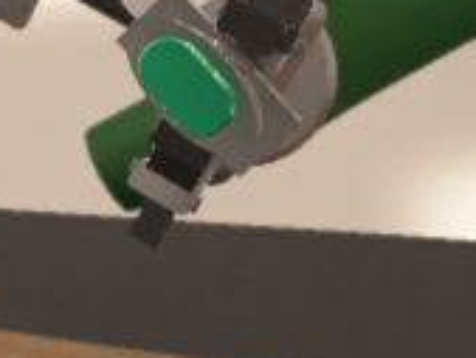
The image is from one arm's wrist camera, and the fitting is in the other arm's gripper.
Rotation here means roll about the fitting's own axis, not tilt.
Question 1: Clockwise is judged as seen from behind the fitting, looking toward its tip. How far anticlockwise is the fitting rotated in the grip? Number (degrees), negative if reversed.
+18.1

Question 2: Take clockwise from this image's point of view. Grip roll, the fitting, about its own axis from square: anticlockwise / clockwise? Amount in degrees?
Clockwise, 18.1 degrees

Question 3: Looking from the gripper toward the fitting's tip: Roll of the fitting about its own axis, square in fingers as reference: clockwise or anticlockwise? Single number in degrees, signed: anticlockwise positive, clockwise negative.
+18.1
